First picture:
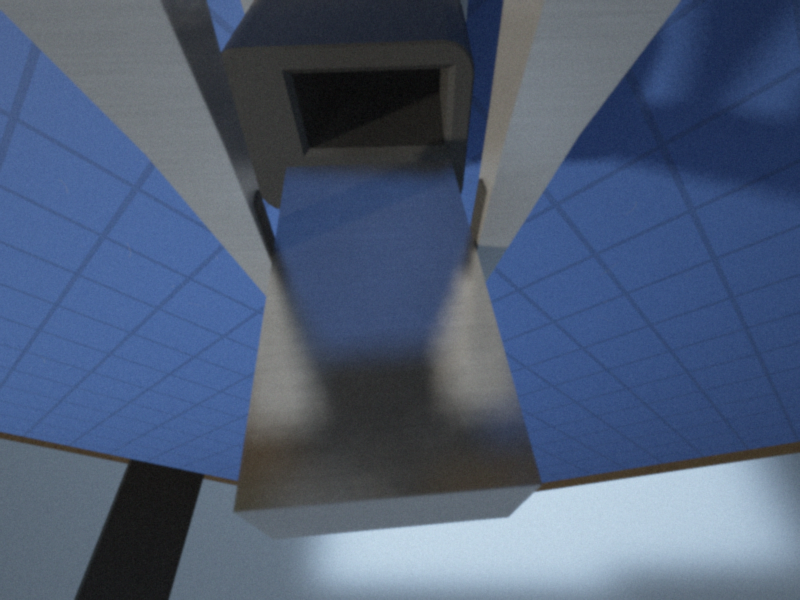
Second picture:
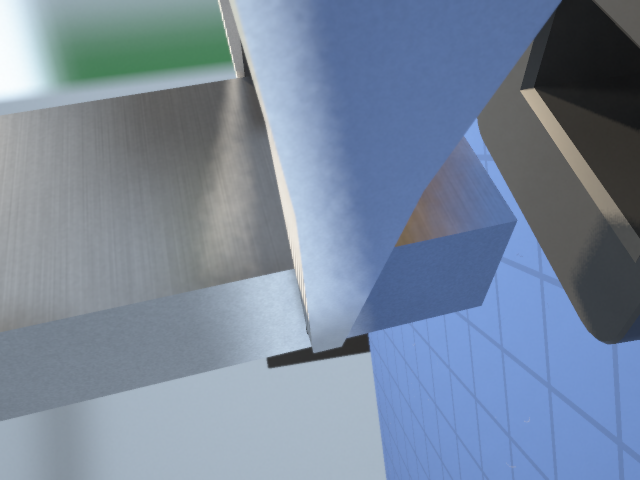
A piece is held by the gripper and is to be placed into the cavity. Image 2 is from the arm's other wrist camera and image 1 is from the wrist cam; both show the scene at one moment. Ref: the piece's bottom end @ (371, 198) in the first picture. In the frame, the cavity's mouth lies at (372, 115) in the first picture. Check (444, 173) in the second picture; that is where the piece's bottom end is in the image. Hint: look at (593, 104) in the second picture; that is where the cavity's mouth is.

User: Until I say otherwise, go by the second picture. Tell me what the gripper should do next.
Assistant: Tilt the piece's tail end 3° toward the top of the picture and 5° away from the viewer, pivoting on its tip. Turn it 2° anticlockwise, as seen from its tail end. Move the piece 9.1 mm toward the top of the picture and 8.4 mm toward the viewer. Then slide it straight in.
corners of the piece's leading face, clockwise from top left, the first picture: (286, 167), (450, 159), (443, 225), (302, 232)
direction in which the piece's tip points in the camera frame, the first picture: [-0.08, -0.78, 0.62]
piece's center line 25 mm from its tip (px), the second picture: (322, 197)
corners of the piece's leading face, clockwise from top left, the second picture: (410, 50), (518, 220), (482, 305), (397, 142)
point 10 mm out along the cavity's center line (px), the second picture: (541, 110)
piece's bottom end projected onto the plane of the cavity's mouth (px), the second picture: (572, 155)
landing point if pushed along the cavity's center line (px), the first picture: (375, 149)

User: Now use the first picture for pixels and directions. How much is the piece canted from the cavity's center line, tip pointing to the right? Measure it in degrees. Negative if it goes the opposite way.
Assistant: -5

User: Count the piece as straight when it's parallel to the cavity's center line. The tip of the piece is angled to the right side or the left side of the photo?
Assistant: It is angled to the left side.
